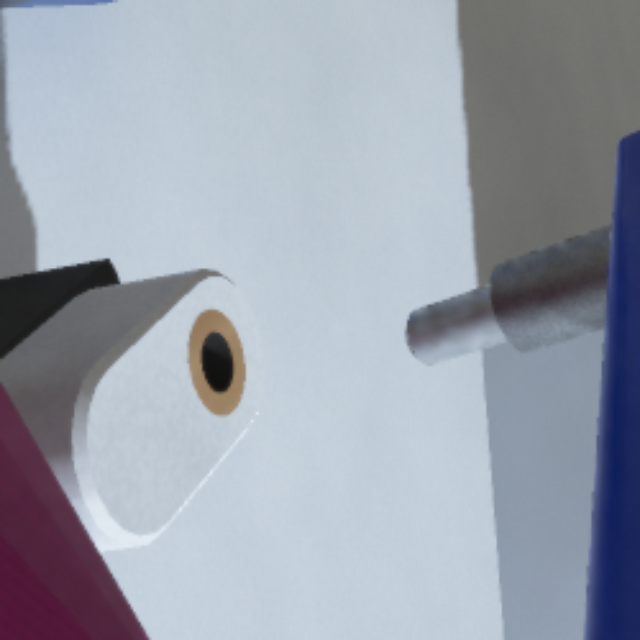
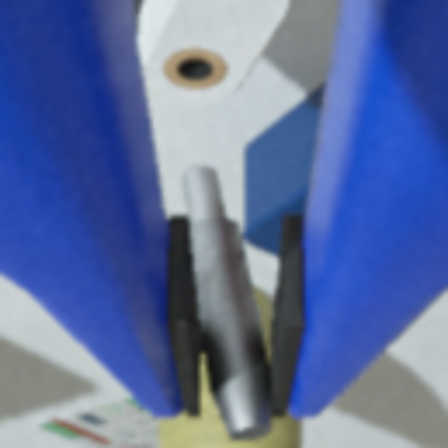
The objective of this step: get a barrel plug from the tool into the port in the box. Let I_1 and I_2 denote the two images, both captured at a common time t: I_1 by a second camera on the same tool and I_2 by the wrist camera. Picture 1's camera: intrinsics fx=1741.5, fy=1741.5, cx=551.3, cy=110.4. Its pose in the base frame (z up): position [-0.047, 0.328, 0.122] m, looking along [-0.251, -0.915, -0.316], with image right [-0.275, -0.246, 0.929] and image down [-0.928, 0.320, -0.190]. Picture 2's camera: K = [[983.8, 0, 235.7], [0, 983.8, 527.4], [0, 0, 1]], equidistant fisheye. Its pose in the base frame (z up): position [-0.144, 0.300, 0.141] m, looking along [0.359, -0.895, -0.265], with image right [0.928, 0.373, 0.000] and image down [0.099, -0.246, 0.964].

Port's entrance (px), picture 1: (217, 362)
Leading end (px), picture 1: (416, 339)
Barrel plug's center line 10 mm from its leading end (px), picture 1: (505, 310)
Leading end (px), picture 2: (198, 171)
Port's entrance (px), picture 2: (195, 69)
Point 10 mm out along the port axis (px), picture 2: (193, 115)
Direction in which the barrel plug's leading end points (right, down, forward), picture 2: [-0.18, -0.95, 0.25]
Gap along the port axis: 0.0230 m
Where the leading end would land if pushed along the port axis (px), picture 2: (201, 58)
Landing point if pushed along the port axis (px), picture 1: (205, 374)
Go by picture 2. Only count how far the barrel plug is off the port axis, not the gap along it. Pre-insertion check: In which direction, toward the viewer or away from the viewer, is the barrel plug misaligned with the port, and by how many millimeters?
Toward the viewer, 2.6 mm
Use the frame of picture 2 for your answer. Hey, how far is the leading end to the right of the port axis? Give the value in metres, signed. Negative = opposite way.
+0.0009
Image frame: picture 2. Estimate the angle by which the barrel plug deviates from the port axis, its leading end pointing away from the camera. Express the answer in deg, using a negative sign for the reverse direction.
0
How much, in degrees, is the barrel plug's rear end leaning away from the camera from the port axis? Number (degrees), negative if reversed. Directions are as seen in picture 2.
0
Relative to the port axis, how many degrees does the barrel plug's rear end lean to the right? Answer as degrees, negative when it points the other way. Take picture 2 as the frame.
+10
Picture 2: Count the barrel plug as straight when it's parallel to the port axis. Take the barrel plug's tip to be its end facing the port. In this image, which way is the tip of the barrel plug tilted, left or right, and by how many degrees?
Left, 10 degrees
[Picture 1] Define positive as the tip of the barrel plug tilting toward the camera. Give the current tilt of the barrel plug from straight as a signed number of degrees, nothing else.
-7
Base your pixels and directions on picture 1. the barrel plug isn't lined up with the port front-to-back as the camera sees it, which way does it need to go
back, away from the camera
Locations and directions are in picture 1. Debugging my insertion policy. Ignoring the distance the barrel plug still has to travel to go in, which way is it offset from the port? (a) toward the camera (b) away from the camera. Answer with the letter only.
a
